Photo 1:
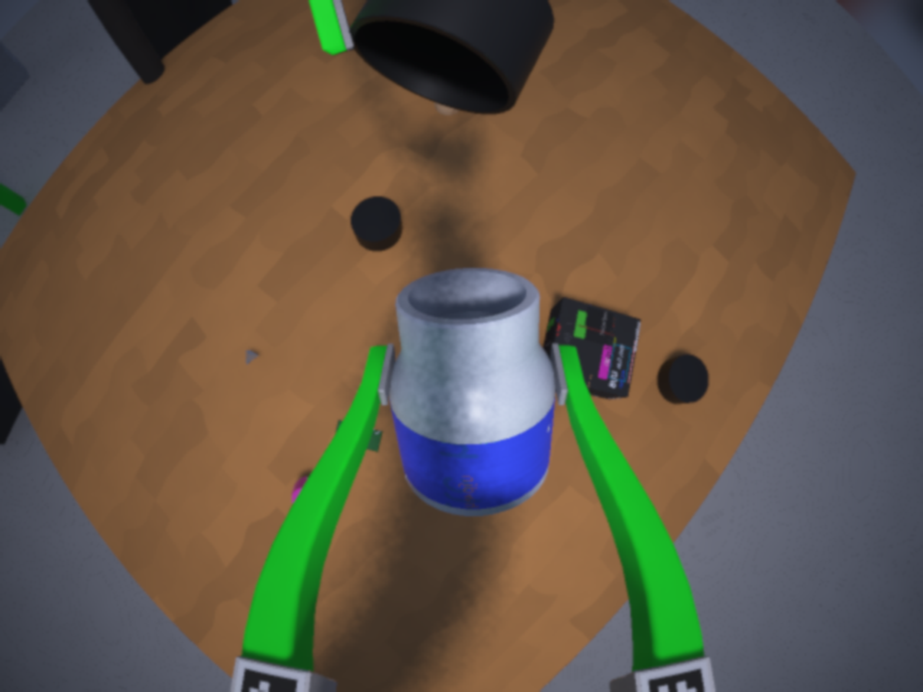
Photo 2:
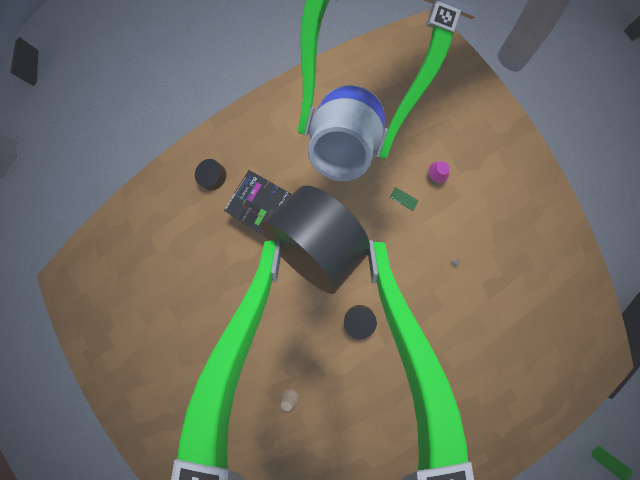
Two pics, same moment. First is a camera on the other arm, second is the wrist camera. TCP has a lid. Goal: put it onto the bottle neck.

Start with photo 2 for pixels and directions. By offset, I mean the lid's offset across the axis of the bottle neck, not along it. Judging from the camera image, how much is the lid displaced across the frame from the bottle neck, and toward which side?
6.7 mm toward the right
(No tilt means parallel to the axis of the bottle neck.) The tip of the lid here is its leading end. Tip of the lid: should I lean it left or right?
Left.
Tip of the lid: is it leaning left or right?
Right.
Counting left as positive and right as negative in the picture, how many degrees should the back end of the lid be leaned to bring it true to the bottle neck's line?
-26°
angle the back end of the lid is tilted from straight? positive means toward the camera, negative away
-23°
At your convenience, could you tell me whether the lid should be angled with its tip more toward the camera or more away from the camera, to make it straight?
Away
